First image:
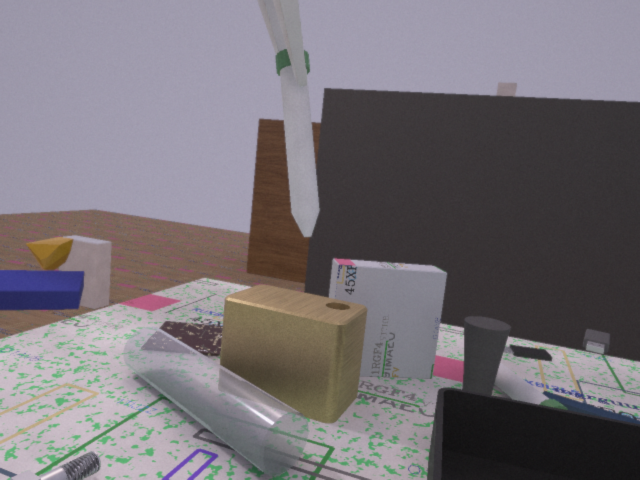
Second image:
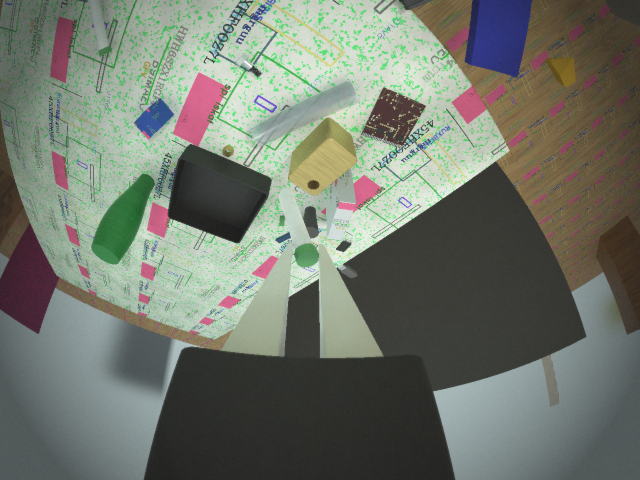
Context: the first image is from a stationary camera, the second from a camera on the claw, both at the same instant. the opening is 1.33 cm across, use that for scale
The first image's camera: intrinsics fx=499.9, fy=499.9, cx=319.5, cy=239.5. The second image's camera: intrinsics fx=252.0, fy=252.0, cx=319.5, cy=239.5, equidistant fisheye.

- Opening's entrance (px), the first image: [338, 306]
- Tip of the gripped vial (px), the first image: [307, 236]
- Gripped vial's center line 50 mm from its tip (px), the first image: [298, 129]
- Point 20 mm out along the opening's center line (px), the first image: [342, 268]
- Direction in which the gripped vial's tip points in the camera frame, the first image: [0.09, 0.99, -0.11]
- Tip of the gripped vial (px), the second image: [283, 188]
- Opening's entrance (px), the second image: [313, 185]
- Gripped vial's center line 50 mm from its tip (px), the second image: [296, 224]
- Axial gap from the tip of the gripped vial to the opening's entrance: 39.5 mm
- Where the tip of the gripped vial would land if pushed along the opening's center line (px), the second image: [287, 163]
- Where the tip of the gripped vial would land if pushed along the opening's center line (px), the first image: [299, 321]
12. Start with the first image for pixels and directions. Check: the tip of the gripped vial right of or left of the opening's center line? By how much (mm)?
Left, 18.1 mm
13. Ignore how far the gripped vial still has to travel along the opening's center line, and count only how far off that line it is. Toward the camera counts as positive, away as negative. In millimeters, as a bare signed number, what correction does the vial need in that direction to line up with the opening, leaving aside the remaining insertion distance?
-33.5
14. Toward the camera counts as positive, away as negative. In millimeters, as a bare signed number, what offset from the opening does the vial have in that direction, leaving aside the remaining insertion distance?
33.5
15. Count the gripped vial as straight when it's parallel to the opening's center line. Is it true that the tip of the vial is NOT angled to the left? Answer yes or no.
yes
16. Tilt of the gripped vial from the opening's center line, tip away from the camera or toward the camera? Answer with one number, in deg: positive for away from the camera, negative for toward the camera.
-14
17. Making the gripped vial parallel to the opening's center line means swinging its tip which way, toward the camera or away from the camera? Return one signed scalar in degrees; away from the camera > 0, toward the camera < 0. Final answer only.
+14
